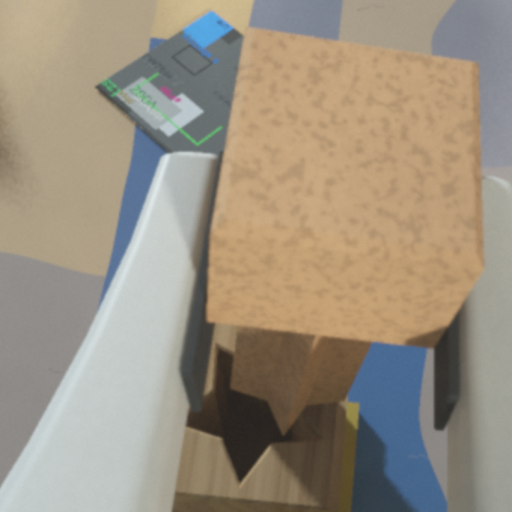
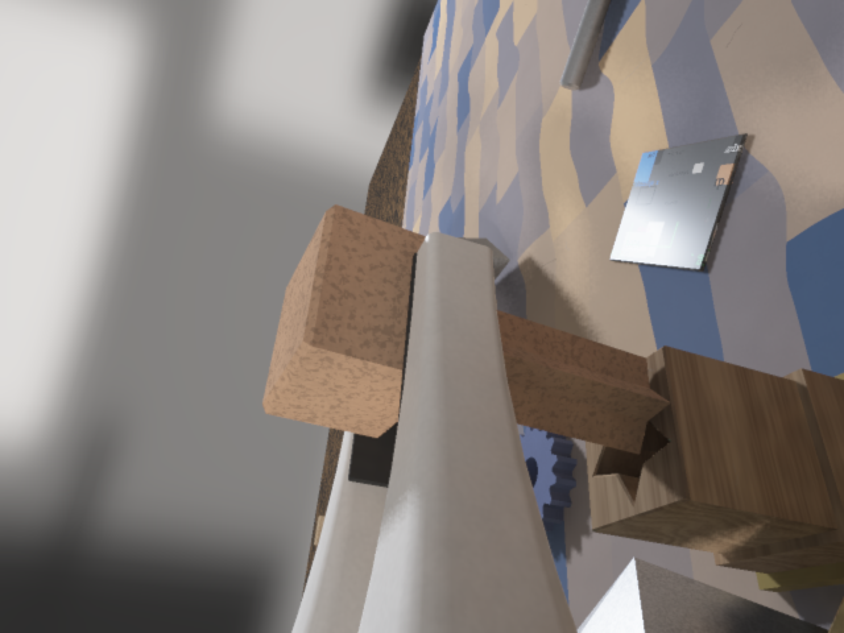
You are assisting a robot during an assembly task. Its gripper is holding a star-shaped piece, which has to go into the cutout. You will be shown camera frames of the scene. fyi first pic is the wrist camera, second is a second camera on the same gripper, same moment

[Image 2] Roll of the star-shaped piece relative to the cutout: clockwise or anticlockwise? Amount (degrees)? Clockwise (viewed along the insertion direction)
1 degree anticlockwise
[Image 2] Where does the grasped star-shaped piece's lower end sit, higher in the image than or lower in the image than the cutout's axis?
higher
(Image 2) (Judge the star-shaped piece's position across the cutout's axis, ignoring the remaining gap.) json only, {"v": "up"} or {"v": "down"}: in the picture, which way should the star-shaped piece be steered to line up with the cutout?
{"v": "down"}
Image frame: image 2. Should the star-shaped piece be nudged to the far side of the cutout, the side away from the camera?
Yes
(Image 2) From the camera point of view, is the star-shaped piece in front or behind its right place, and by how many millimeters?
In front, 2 mm
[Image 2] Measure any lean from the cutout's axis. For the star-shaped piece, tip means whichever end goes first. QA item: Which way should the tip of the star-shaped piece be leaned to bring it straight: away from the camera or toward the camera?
The tip should be leaned 6° toward the camera.
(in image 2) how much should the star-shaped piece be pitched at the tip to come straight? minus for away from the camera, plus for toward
+6°
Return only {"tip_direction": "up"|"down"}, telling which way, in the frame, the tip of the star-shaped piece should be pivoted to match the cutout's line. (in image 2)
{"tip_direction": "up"}
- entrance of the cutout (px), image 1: [251, 407]
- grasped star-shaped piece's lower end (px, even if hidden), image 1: [288, 379]
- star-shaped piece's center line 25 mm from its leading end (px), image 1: [306, 315]
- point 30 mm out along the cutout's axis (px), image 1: [242, 325]
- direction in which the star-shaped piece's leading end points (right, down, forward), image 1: [-0.15, 0.52, 0.84]
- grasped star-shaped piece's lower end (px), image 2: [636, 407]
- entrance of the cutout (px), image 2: [625, 441]
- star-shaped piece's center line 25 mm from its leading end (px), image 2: [525, 376]
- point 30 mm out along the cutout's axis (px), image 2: [483, 409]
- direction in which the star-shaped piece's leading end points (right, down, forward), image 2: [0.90, 0.27, 0.35]
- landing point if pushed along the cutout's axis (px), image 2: [640, 408]
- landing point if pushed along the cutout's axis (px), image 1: [288, 381]
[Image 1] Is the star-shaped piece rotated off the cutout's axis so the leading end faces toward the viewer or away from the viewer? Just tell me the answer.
away
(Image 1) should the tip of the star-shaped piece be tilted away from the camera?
no
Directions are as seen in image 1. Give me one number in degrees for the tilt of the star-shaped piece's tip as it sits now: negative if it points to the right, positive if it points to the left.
+6°
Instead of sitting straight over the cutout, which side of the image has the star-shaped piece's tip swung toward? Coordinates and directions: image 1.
Left
